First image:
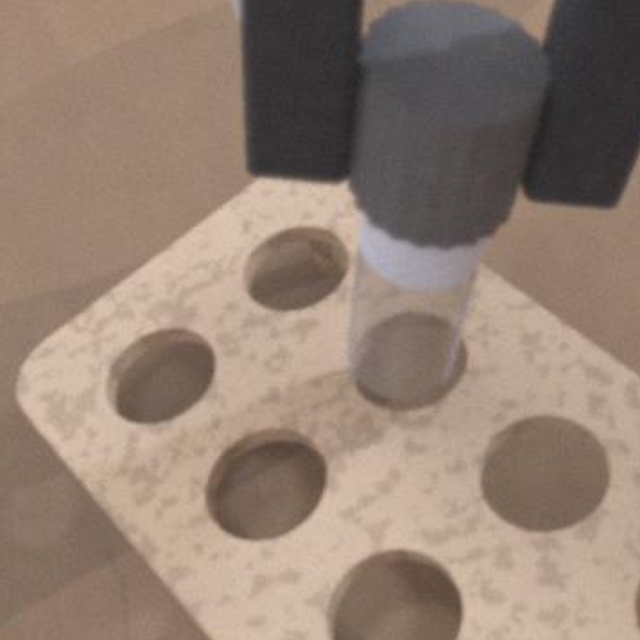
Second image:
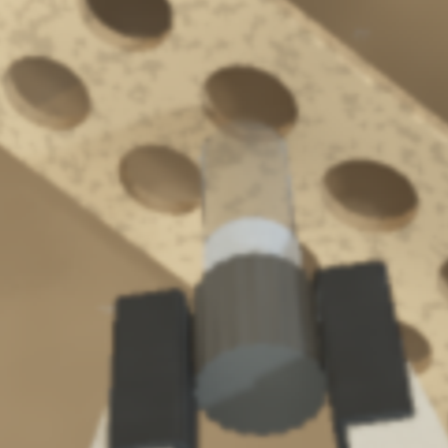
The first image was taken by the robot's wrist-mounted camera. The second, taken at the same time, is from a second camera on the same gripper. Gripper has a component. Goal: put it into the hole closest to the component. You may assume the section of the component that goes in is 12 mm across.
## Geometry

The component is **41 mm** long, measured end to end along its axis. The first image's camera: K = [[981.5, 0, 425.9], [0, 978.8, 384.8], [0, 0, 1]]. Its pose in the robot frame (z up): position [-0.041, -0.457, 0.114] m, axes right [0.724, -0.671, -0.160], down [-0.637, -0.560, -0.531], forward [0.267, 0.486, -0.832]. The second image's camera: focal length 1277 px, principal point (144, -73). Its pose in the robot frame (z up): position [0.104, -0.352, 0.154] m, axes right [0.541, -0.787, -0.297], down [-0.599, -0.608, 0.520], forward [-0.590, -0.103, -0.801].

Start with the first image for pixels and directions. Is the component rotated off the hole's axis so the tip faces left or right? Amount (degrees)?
left, 16°

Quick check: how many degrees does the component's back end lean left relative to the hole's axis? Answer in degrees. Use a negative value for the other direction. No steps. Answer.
-16

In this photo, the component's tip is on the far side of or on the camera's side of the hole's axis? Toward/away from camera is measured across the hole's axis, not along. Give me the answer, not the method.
camera's side

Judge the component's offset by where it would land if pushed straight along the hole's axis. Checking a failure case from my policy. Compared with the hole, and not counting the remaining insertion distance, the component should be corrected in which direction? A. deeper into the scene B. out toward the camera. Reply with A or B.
A

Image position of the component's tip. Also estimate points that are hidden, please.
(399, 358)

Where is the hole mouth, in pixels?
(408, 360)

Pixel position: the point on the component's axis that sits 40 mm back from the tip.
(453, 73)

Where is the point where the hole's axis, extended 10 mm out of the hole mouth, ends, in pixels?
(392, 310)

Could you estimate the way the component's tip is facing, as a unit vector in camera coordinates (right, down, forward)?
[-0.13, 0.54, 0.83]

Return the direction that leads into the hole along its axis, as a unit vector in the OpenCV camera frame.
[0.16, 0.53, 0.83]

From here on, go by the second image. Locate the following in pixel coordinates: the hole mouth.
(248, 104)

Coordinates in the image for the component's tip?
(243, 151)

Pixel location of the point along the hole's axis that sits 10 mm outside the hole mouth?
(231, 151)

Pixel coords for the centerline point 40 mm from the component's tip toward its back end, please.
(260, 381)

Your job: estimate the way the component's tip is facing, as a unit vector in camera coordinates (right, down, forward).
[0.02, -0.49, 0.87]

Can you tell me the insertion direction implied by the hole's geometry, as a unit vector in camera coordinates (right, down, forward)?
[0.30, -0.52, 0.80]

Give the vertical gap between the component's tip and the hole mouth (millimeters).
5.8 mm

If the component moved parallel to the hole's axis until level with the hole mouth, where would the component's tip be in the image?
(253, 124)

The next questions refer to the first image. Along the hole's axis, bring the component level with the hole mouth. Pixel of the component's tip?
(408, 385)
